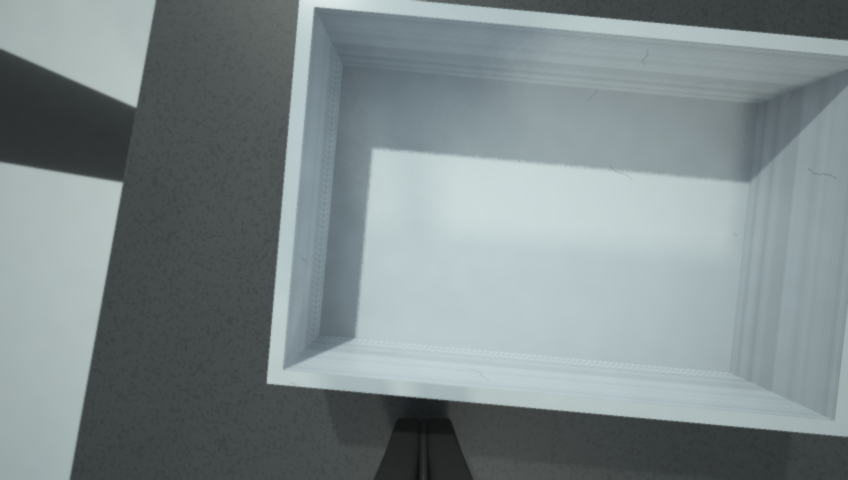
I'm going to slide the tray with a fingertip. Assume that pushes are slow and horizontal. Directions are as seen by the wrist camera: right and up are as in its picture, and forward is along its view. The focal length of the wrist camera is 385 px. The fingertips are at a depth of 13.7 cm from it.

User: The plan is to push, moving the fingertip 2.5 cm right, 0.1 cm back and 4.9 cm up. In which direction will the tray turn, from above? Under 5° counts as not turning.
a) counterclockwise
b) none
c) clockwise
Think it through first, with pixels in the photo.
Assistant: The push goes from (423, 441) to (494, 304).
In the photo, it goes mostly up.
The center of mass is at (546, 219). Projected to the push's height, it's at (539, 219).
The push's line passes through the center of mass.
Pushing up, through the center of mass, slides it with almost no turn.
Answer: b
